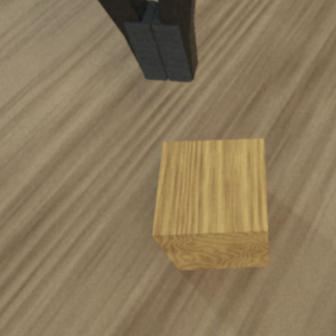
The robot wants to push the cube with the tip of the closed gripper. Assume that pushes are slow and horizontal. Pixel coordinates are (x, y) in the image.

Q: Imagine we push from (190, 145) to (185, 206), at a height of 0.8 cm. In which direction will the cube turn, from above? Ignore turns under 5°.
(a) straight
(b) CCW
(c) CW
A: b
